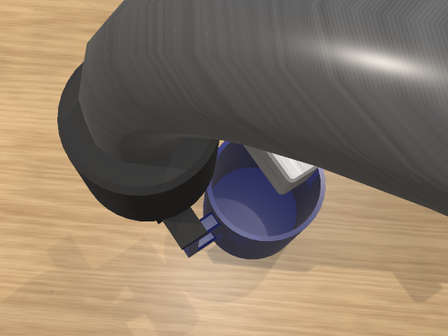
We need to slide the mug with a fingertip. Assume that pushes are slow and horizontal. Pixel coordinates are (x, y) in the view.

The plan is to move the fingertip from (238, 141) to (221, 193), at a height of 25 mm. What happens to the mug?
It slides, and turns counterclockwise by about 30° (seen from above).
